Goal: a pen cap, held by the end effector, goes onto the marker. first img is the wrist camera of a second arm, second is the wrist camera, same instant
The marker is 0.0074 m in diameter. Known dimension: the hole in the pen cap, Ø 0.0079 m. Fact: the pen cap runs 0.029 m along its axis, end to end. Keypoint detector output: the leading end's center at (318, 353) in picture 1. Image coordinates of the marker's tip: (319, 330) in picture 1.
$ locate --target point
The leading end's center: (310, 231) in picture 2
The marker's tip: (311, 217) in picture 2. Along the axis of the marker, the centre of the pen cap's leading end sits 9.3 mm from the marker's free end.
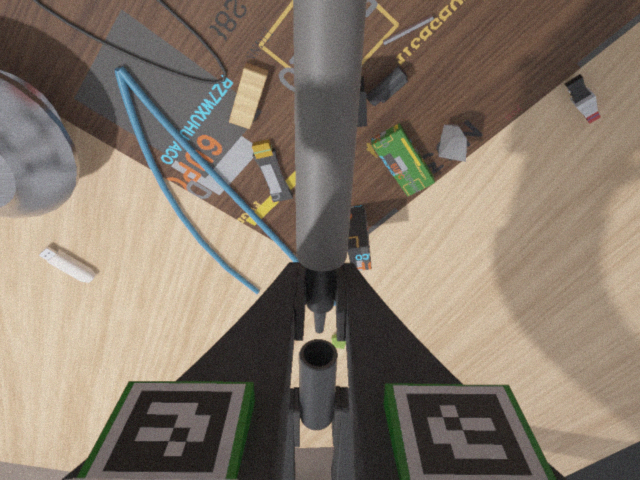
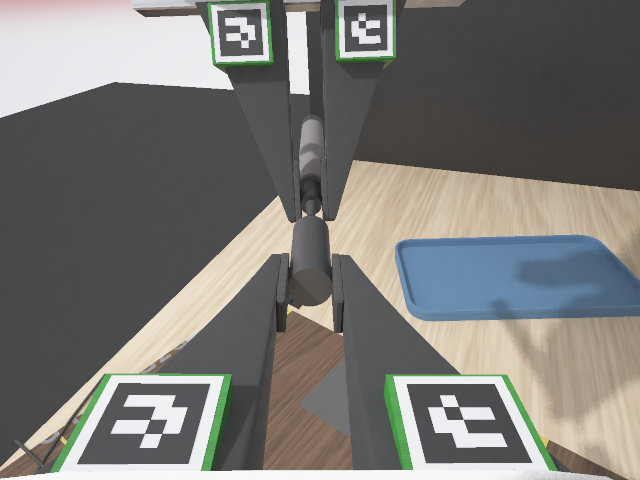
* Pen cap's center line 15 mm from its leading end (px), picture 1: (317, 387)
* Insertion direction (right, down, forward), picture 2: [-0.02, -0.43, 0.90]
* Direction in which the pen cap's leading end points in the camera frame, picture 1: [0.03, -0.79, -0.62]
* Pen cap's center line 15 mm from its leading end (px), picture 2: (310, 257)
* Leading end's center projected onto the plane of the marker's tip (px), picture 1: (319, 330)
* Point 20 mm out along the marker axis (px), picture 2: (310, 249)
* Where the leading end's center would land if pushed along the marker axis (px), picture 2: (311, 217)
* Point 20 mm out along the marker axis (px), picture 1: (317, 378)
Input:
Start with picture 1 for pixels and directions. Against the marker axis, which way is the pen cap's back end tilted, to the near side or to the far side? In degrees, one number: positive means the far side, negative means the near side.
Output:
0
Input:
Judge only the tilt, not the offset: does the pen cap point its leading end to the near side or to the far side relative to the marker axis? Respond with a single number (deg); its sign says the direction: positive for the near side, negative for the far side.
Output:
0
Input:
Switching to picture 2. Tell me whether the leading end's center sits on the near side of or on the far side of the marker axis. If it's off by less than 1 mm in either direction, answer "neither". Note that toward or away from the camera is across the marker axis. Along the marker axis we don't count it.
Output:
neither
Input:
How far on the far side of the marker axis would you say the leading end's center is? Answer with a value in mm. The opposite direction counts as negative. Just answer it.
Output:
0
